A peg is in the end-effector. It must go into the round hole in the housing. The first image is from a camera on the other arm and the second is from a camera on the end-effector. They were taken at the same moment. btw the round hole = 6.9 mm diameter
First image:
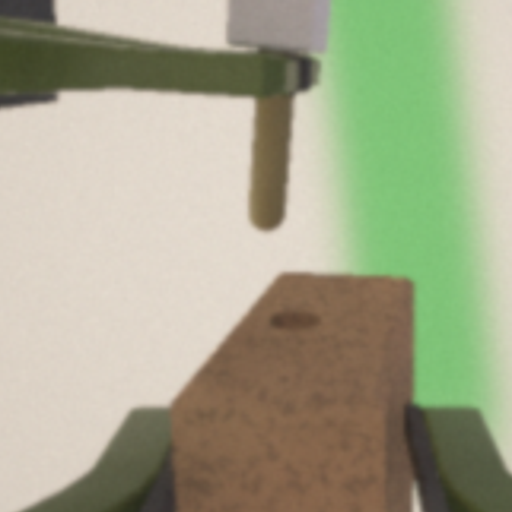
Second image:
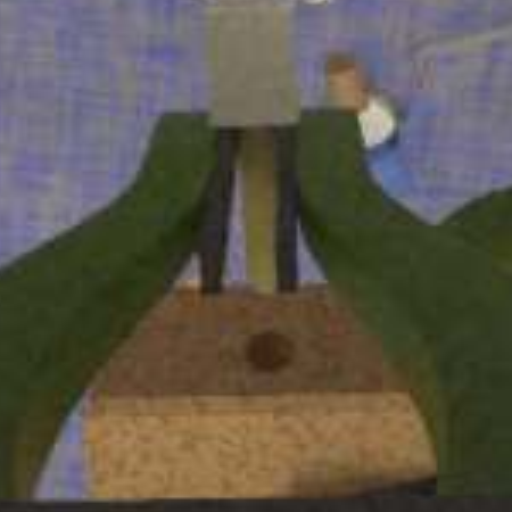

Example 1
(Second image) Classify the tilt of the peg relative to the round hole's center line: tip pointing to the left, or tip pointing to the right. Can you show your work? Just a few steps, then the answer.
Tip at (267, 290)
30 mm back along its center line: (253, 52)
If it were straight, that would be at (260, 60)
The difference has a component of 7.2 px to the left
At about 8.59 px/mm, that's 7.2 / 8.59 = 0.8 mm
Its back end leans asin(0.8 / 30) = 2° that way, so its tip points to the right
Final answer: right
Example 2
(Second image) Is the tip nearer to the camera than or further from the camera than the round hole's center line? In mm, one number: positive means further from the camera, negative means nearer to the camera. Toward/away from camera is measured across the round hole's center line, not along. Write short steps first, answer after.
The second image: tip at (267, 290), round hole at (268, 351)
The first image: tip at (265, 231), round hole at (295, 320)
Let g be the gap along the axis, d the offset away from the second image's camera, and s the offset to the right in the second image
s ≈ 0.1 mm
In the second image it looks 6.5 mm out along the axis: 0.75 g + 0.66 d = 6.5
In the first image it looks -3.5 mm across the axis (right is positive): 0.98 d - 0.19 s = -3.5
Solving: g = 11.8 mm, d = -3.6 mm
Final answer: -3.6
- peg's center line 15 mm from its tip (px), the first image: (273, 113)
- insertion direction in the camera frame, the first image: [0.01, 0.98, 0.20]
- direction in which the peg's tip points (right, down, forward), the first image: [-0.09, 0.98, 0.18]
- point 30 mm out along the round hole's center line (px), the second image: (262, 139)
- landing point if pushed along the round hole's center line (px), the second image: (269, 373)
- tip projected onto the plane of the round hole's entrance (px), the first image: (268, 319)
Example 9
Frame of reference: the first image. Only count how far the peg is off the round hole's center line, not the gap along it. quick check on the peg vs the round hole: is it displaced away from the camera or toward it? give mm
away from the camera, 0.7 mm
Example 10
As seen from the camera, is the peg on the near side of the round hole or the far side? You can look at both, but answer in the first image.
far
